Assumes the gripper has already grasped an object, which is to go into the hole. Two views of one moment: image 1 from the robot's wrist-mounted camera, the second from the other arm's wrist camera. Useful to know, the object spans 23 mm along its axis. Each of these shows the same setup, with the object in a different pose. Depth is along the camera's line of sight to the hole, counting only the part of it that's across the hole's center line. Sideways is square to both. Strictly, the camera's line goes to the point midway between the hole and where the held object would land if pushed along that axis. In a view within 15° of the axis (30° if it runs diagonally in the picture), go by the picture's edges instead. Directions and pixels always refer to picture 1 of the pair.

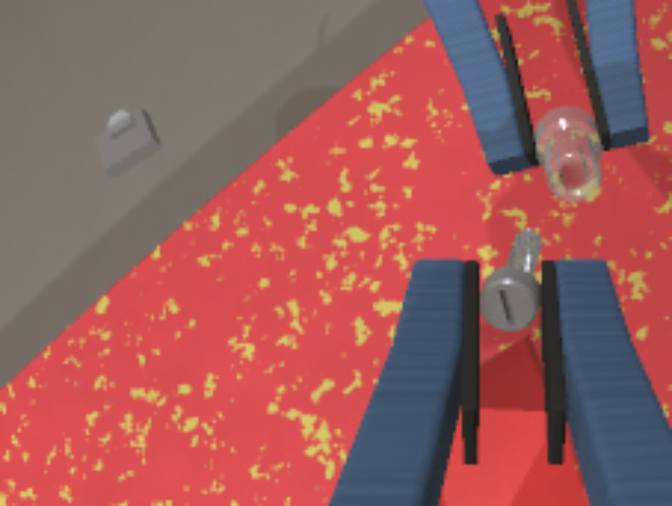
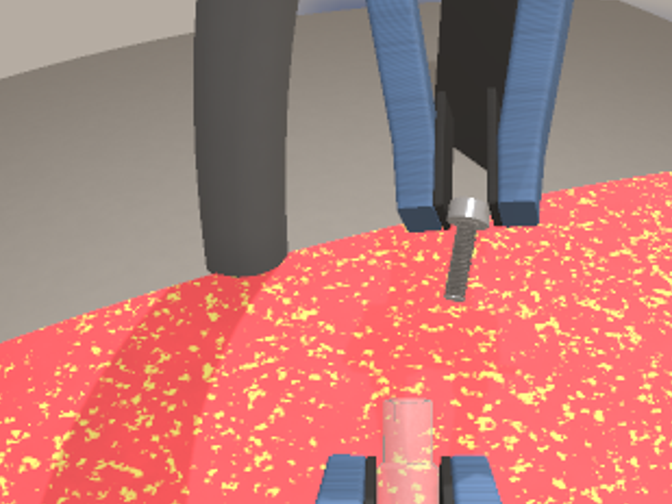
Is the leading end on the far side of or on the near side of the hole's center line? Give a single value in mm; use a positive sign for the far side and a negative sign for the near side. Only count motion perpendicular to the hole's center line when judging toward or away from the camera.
0.5

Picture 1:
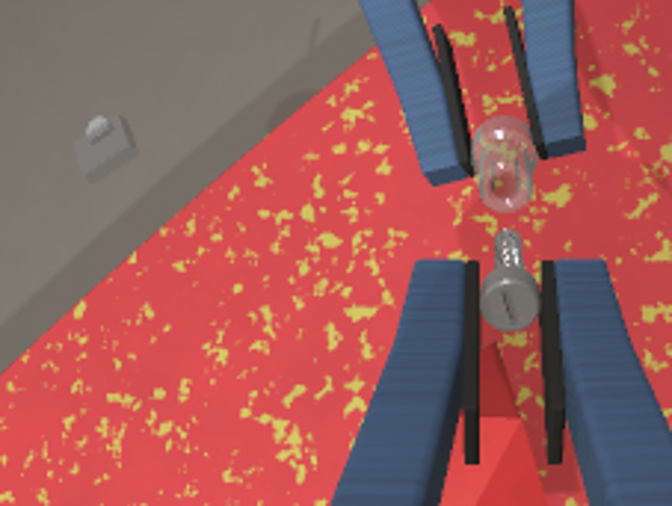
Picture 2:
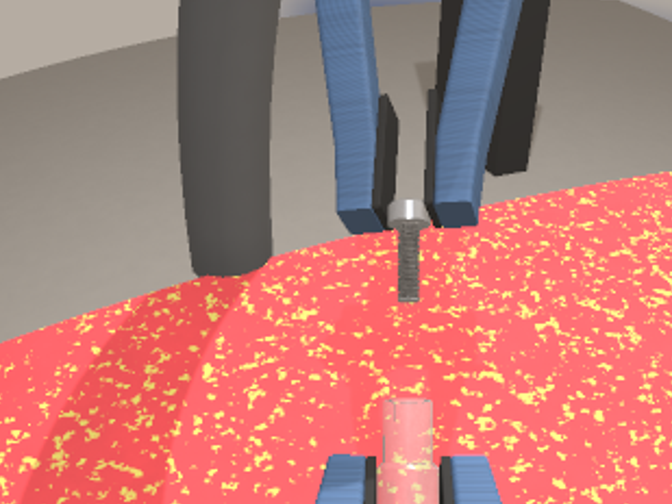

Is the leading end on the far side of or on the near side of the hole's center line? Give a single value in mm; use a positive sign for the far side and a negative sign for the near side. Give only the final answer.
0.0

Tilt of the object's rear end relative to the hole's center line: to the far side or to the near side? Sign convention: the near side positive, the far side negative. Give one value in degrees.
0

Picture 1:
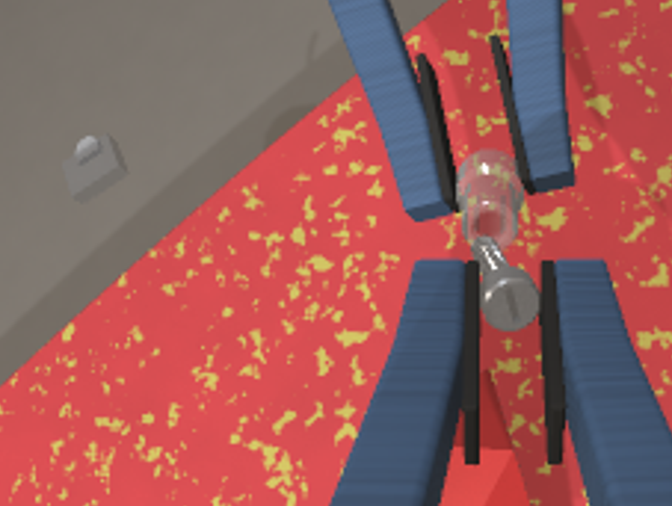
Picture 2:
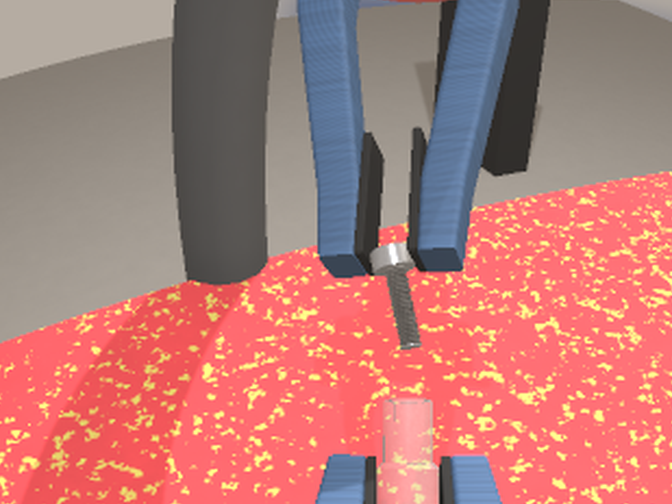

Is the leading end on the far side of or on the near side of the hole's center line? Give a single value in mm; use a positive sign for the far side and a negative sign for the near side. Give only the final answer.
-1.7

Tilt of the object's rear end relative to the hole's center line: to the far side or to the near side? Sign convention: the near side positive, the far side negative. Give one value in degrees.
3

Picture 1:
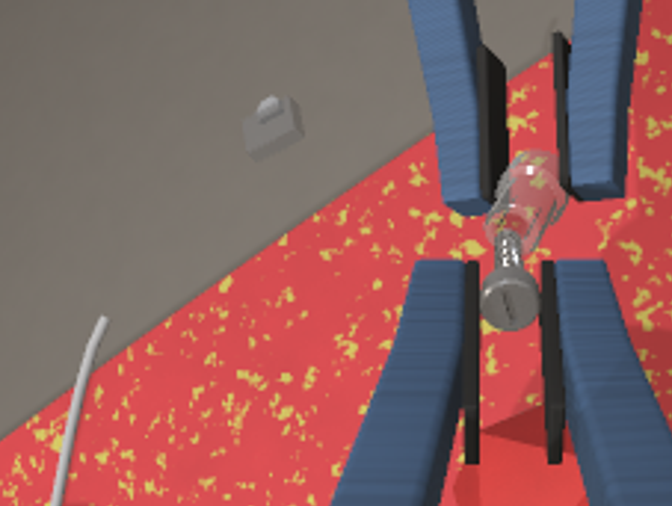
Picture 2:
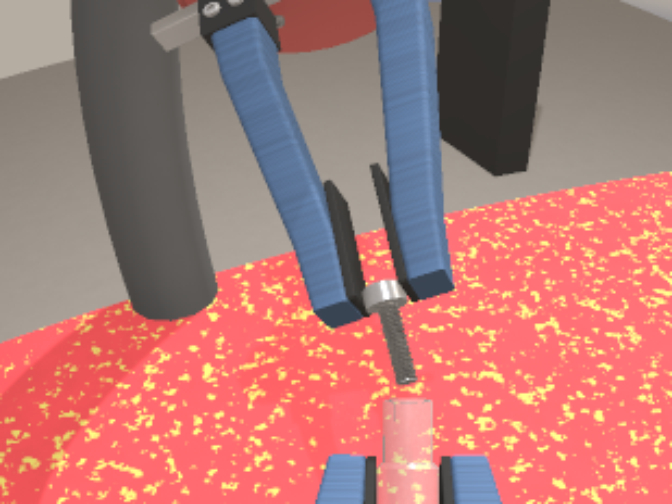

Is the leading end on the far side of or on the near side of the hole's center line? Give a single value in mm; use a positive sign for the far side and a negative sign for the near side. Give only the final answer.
-0.1

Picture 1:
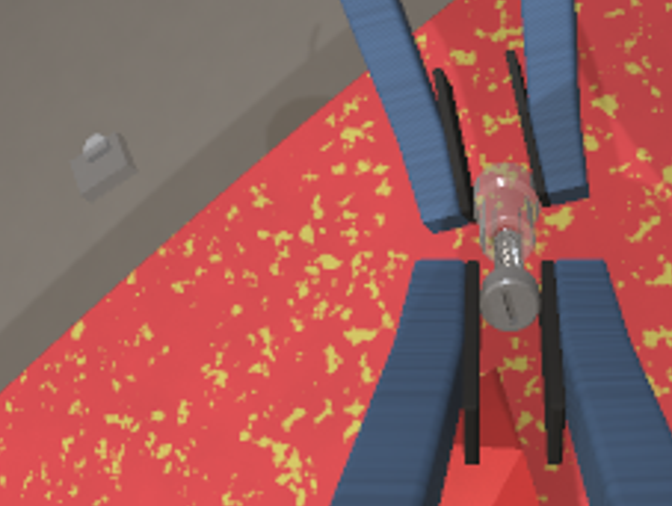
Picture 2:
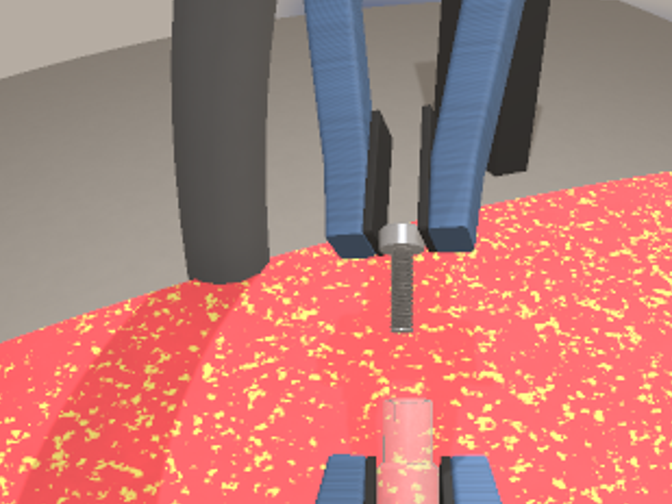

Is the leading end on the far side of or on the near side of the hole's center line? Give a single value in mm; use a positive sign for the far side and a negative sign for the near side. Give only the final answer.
-7.3

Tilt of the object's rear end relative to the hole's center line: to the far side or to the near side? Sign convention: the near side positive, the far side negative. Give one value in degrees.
0

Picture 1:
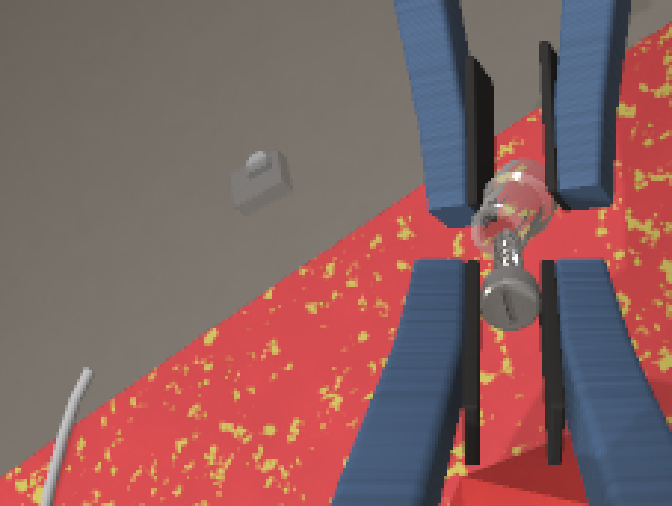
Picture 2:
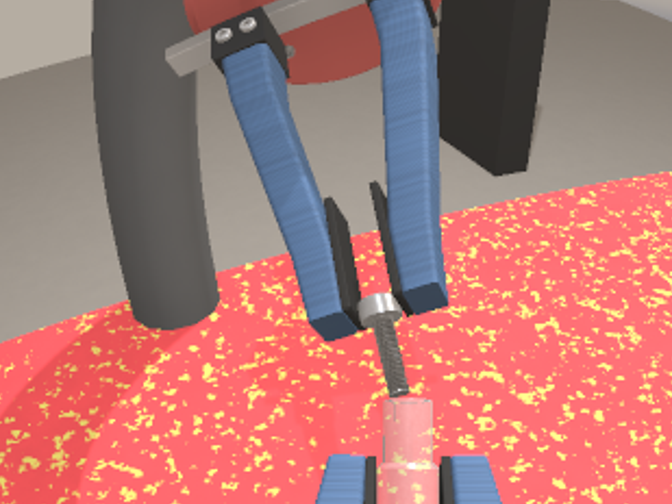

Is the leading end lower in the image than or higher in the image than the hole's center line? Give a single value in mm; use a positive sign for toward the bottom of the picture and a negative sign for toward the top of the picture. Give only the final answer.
0.7

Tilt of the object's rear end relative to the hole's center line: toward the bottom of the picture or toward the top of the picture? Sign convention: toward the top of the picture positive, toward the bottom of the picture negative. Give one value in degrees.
-5
